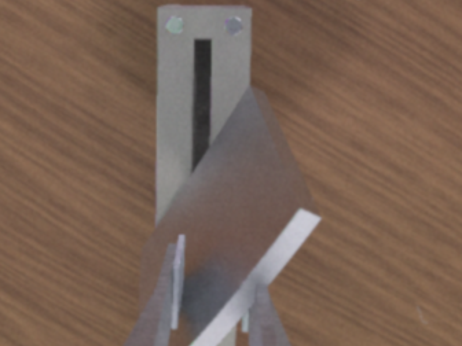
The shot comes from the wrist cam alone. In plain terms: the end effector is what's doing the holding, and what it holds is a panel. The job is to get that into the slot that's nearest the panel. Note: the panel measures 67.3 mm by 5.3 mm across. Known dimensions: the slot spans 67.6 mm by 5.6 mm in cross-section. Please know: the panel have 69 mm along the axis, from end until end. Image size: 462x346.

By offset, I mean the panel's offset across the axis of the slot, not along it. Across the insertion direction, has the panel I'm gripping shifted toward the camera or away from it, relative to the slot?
It has shifted away from the camera.
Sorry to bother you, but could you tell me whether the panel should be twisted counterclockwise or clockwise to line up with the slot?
Counterclockwise
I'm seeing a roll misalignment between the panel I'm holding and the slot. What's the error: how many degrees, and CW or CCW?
28.9° CW
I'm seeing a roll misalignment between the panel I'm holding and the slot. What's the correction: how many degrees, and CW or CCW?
28.9° CCW
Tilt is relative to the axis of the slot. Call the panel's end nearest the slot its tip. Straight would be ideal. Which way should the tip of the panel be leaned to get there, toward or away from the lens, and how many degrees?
Away from the lens, 10.7°
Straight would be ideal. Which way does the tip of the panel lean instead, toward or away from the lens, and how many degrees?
Toward the lens, 10.7°
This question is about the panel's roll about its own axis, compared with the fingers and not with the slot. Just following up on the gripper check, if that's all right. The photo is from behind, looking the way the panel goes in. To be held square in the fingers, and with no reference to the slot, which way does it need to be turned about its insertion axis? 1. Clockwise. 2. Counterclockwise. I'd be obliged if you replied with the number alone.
2
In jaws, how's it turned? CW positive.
+29.5°
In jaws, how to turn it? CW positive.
-29.5°
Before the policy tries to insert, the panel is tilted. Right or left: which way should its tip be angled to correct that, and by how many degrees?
Right, 7.3 degrees
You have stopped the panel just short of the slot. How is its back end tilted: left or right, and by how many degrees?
Right, 7.3°
